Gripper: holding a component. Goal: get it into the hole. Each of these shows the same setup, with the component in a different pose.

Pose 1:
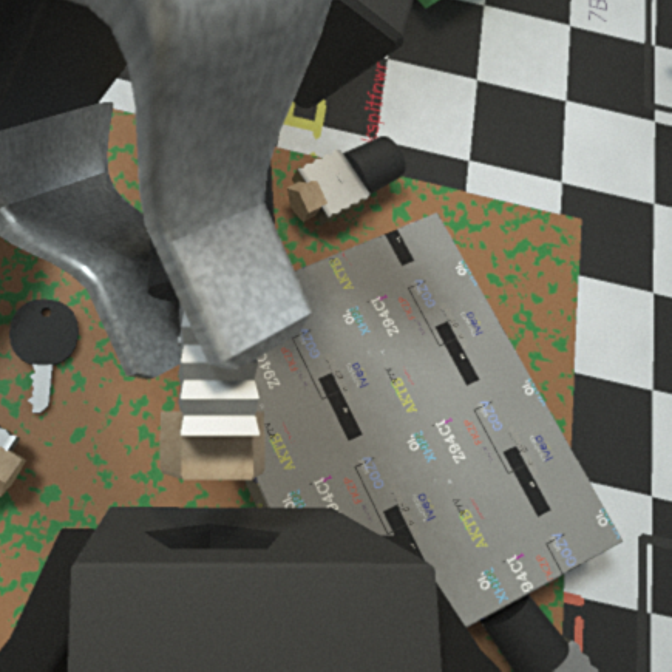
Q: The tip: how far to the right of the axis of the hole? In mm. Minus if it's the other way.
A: 0.0
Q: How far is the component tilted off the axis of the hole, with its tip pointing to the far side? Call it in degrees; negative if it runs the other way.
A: 0
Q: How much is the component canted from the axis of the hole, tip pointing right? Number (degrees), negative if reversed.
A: 0
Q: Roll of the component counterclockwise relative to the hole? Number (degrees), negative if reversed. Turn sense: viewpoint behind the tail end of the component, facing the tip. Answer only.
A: 0
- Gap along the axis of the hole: 8.6 mm

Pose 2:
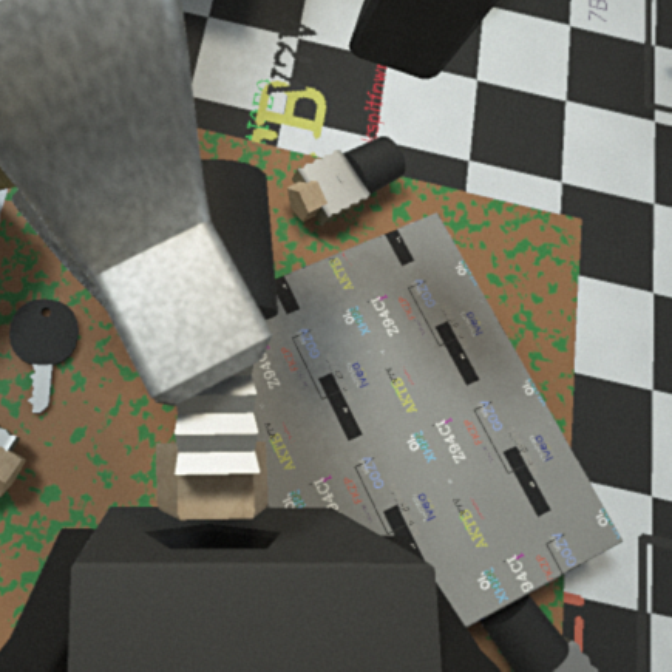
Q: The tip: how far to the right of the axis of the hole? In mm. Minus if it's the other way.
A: 0.0
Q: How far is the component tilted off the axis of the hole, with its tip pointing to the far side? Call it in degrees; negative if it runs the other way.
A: 0
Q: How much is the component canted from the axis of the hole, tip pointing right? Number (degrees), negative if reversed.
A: 1
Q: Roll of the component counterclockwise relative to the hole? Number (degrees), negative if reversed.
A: -1
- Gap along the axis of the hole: 4.2 mm

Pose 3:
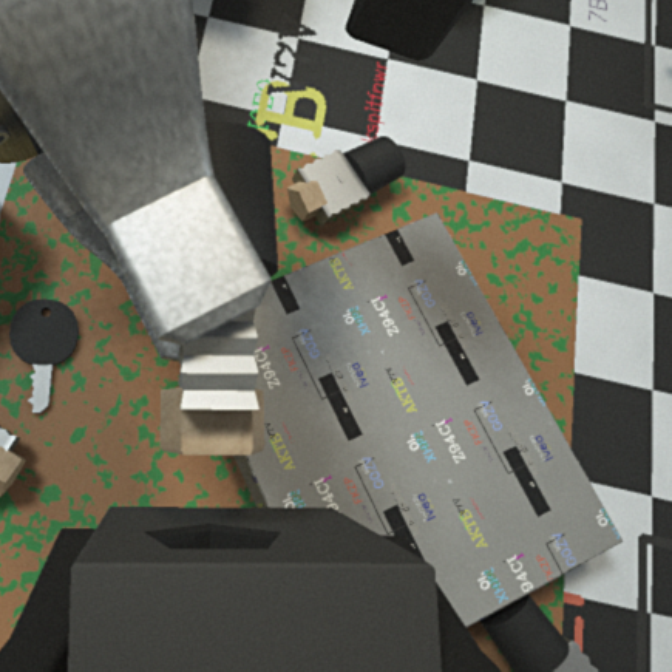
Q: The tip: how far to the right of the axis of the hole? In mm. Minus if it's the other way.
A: 0.0
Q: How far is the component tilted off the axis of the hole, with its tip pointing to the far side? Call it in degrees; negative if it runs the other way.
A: 0
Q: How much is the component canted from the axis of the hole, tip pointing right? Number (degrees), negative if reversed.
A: 0
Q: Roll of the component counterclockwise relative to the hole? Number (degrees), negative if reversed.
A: 0
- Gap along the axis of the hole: 12.0 mm

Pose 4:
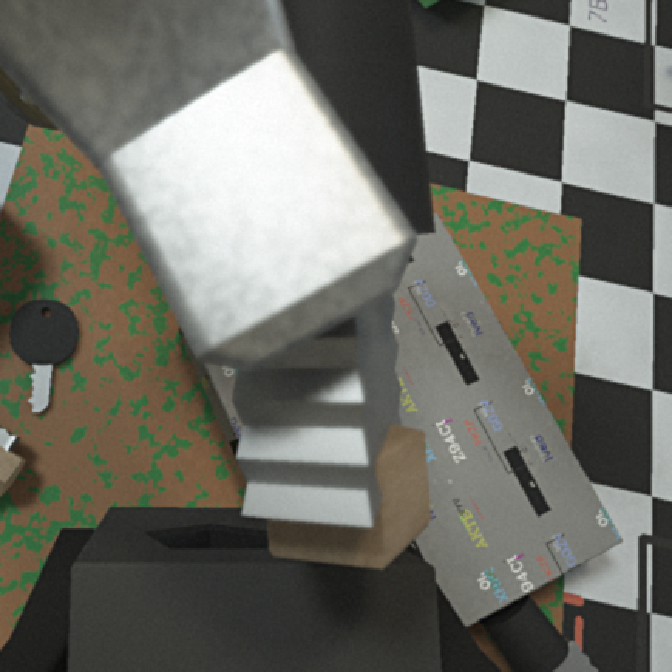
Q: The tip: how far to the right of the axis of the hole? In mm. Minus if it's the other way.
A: 14.5
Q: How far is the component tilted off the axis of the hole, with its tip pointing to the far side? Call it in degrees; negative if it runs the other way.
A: 14
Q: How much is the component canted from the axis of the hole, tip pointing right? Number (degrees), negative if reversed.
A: 4
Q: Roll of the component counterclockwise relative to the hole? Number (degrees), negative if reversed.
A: -26
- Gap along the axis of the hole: 6.6 mm

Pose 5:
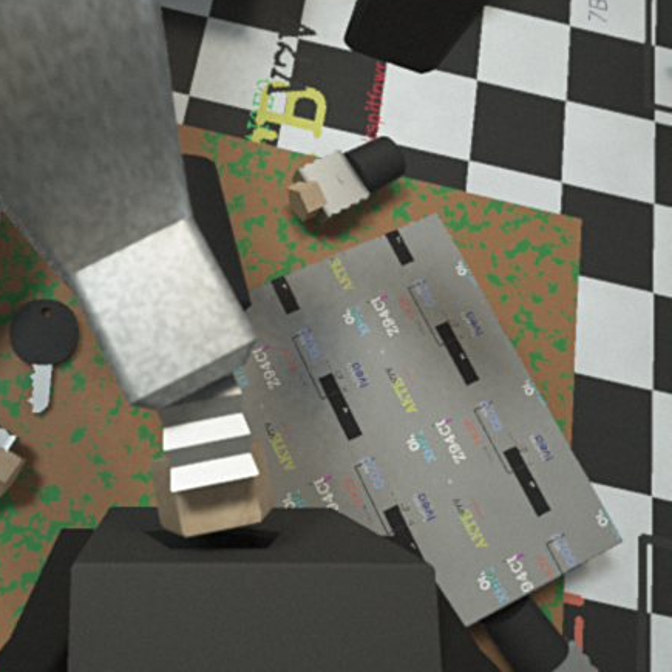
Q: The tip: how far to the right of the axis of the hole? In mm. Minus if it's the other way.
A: 0.9
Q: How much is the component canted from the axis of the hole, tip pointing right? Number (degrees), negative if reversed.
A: 11
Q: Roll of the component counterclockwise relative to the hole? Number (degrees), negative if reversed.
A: -1
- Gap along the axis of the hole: 3.6 mm

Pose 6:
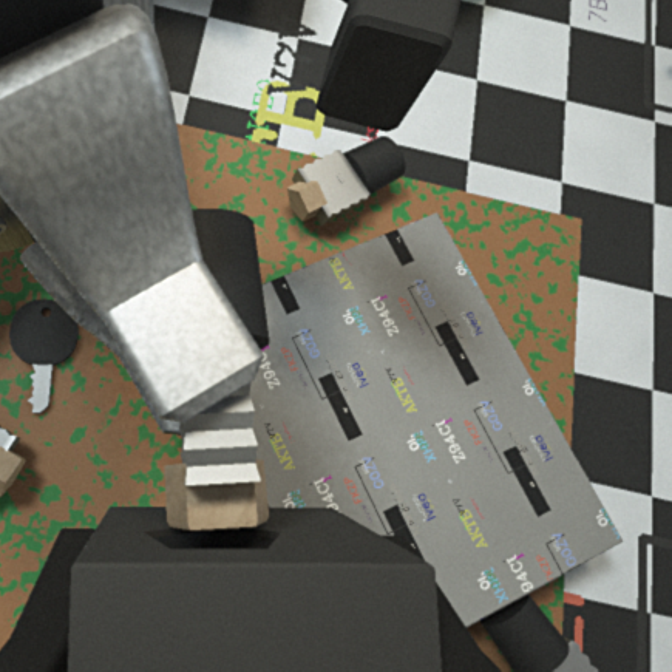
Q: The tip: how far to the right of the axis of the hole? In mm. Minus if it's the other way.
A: 0.8
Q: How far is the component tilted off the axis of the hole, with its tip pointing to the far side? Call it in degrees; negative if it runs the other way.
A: -5
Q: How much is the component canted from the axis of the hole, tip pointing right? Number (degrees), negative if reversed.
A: 4
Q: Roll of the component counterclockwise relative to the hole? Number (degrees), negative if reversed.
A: 0
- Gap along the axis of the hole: 0.9 mm

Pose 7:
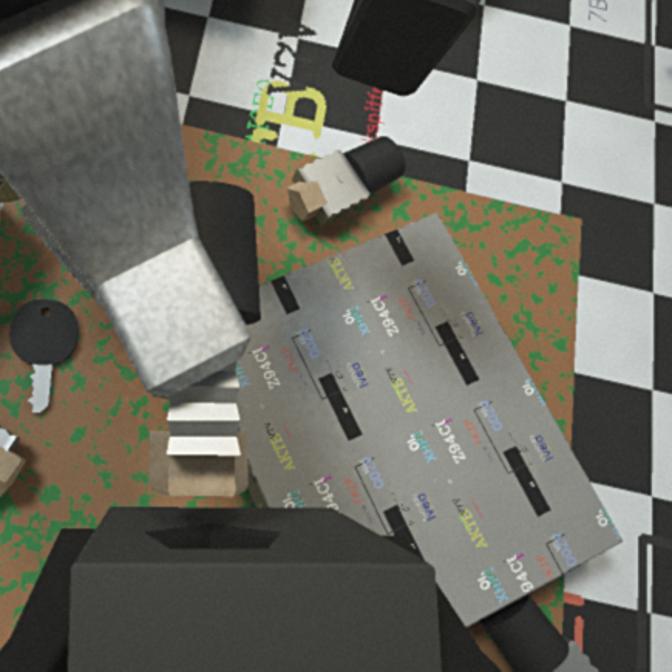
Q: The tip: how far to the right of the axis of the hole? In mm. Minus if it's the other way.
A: -2.2
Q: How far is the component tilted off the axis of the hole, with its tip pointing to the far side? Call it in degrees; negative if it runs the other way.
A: -1
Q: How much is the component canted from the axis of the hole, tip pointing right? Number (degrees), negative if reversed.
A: 0
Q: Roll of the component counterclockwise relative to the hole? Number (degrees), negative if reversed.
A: 0
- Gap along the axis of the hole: 5.5 mm

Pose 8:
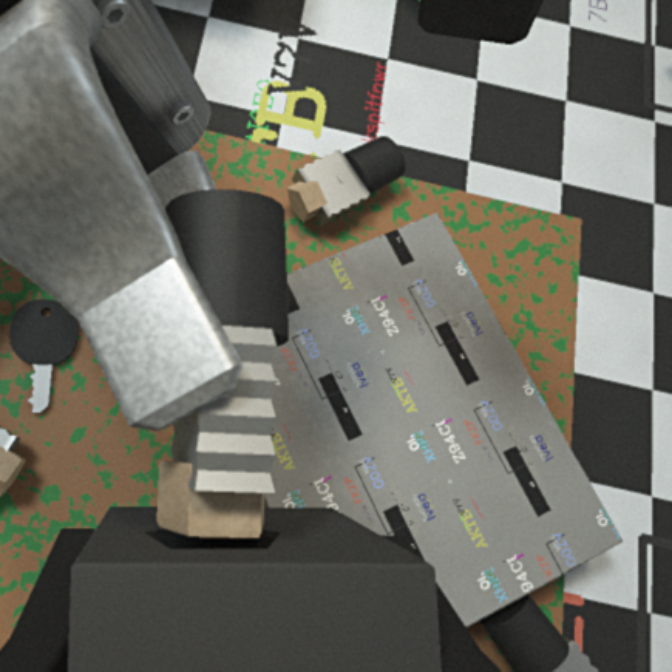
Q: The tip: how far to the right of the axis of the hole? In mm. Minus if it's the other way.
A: 0.0
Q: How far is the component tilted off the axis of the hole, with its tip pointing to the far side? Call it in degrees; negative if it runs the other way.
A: -3
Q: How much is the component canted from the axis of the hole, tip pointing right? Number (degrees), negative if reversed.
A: -2
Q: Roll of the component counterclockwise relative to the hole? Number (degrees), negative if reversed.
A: 7
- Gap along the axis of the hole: 1.2 mm
